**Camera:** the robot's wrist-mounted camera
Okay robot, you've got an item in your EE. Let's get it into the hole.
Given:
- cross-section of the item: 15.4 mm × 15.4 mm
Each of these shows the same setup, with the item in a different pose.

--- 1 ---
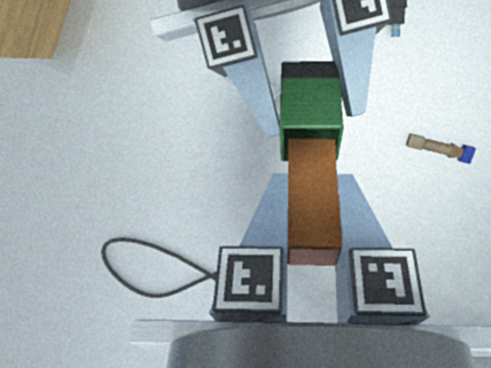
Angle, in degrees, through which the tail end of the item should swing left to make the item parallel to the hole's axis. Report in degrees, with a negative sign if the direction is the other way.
0.0
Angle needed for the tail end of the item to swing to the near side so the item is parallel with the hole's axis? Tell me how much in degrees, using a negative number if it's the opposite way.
0.0
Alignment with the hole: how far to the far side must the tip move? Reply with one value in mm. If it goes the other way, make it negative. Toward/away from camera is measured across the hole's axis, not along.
0.0
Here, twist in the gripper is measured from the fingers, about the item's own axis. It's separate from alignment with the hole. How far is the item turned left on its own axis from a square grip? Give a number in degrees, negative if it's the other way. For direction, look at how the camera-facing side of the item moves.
0.0
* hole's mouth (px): x=310, y=145
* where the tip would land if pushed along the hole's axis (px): x=310, y=145

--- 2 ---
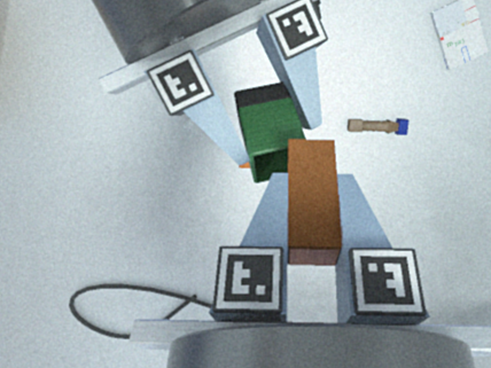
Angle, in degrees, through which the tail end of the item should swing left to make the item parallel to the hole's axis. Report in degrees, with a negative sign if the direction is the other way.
-15.1
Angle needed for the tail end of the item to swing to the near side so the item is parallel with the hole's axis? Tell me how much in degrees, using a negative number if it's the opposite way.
-3.6
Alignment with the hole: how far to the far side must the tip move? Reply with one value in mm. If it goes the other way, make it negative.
+9.6
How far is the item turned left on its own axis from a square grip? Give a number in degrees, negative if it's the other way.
0.0
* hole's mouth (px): x=279, y=164
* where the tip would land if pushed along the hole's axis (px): x=306, y=140

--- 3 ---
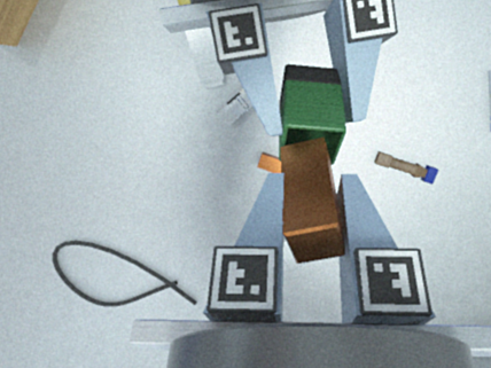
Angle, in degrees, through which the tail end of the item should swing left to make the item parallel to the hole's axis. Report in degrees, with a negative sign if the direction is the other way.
+2.7
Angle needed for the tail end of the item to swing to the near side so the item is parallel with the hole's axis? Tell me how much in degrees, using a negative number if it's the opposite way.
-12.4
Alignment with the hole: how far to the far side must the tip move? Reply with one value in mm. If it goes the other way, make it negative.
-1.1
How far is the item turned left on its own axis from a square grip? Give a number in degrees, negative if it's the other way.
+14.9
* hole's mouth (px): x=310, y=147
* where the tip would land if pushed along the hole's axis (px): x=306, y=149

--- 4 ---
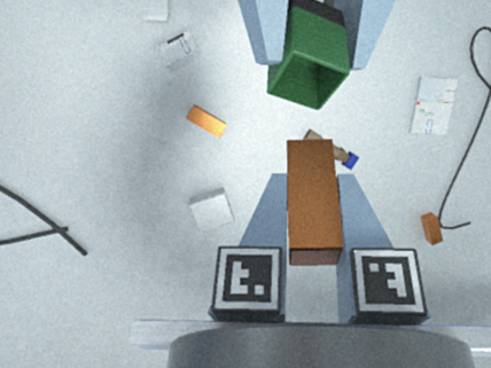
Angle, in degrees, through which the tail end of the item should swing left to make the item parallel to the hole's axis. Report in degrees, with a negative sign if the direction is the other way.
+1.9
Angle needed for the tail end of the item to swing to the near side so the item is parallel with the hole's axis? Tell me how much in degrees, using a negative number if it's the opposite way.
+1.0
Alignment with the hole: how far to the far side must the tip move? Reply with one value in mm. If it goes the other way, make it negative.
-16.1
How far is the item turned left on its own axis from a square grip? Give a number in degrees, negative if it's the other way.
0.0
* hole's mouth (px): x=306, y=83
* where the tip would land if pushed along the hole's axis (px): x=307, y=114

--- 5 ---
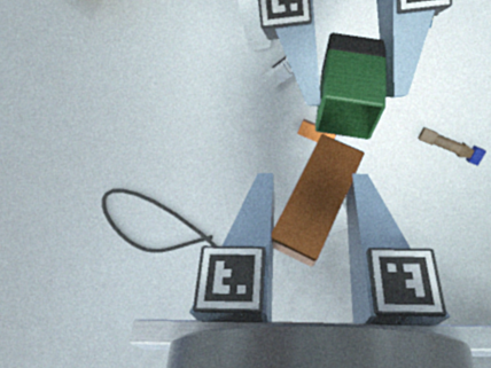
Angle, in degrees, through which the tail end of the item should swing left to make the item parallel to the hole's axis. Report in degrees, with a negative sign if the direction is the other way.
-19.0
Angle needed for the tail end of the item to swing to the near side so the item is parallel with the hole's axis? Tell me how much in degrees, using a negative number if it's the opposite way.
+6.4
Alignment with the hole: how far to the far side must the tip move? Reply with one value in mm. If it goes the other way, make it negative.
-0.3
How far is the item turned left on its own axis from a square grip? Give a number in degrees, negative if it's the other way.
-0.9
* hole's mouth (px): x=348, y=119
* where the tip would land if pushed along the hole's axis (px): x=342, y=120

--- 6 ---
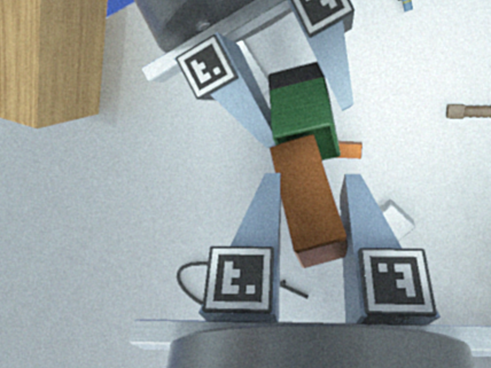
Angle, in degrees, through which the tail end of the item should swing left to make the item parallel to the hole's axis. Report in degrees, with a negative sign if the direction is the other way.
+7.6
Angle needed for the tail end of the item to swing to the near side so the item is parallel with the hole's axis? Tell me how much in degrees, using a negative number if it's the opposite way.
-0.2
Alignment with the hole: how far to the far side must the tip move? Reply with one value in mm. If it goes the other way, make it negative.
+3.9
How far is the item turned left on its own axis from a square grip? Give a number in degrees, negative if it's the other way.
+10.9
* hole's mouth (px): x=308, y=147
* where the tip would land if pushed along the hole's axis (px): x=293, y=143

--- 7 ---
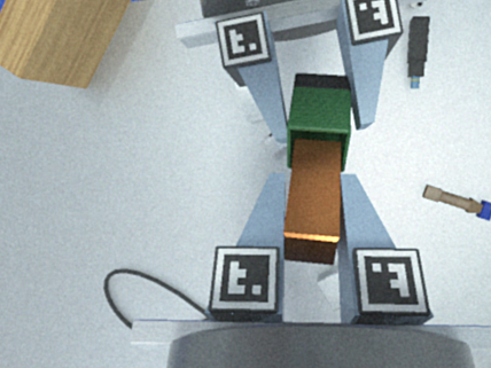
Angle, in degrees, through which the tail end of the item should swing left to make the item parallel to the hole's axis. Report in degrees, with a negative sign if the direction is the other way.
-0.1
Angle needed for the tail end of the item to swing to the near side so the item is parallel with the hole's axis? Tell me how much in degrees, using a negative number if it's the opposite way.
0.0
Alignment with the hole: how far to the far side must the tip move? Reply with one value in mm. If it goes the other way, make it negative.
-1.4
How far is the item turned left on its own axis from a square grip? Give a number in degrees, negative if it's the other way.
-0.4
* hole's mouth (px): x=317, y=151
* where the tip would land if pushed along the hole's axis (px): x=316, y=154

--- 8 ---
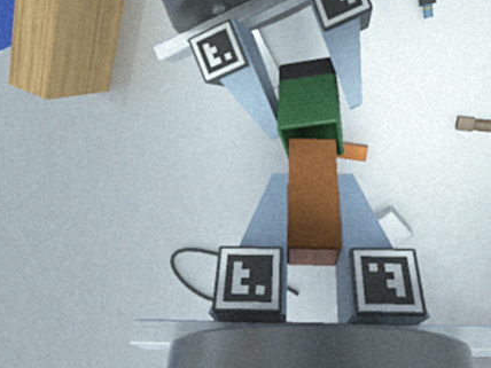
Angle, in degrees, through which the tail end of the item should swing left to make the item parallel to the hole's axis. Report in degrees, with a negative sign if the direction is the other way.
-0.6
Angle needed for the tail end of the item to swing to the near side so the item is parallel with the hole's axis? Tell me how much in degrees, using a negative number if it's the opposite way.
+0.1
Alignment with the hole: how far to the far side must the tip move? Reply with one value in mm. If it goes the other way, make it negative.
+2.0
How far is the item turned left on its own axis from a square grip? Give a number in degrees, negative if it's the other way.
0.0
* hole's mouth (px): x=312, y=142
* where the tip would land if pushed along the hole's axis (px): x=310, y=139
